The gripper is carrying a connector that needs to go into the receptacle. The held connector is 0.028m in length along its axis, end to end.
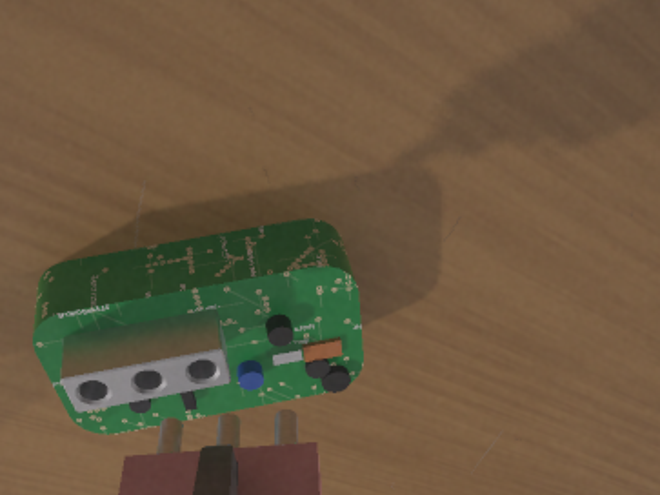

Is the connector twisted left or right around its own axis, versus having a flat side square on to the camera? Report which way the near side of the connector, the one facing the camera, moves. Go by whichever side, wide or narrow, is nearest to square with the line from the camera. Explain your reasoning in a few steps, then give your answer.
Across its leading end, its midline runs from (161,425) to (296,416)
Square to the camera, that would run from (160,417) to (296,424)
So it's rolled about 11° left
So: Left
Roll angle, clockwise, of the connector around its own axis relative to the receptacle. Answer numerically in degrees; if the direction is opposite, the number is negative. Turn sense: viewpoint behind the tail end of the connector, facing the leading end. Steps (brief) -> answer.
Across its leading end, its midline runs from (161,425) to (296,416)
Matched to the receptacle, that would run from (162,427) to (296,414)
So it's rolled about 2° clockwise
So: 2
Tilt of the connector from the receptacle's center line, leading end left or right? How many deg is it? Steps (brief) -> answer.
Leading end at (229,421)
10 mm back along its center line: (227,457)
If it were straight, that would be at (234,457)
The difference has a component of 6.9 px left
At about 5.02 px/mm, that's 6.9 / 5.02 = 1.4 mm
Its tail end leans asin(1.4 / 10) = 8° that way, so its leading end points right
So: 8° right
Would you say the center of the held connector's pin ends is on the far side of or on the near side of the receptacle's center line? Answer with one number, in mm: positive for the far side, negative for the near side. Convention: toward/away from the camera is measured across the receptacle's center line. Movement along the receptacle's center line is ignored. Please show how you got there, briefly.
Leading end at (229,421), receptacle at (148,382)
Gap along the axis ≈ 15.0 mm
Pushed straight in, it lands at (222,371)
Its miss has a component of 5.8 px to the near side
Scale that way ≈ 3.23 px/mm
Offset = 5.8 / 3.23 = 1.8 mm
So: -1.8
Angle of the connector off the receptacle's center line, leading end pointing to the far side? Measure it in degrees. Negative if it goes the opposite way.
0
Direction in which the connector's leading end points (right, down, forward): [-0.06, -0.75, 0.66]
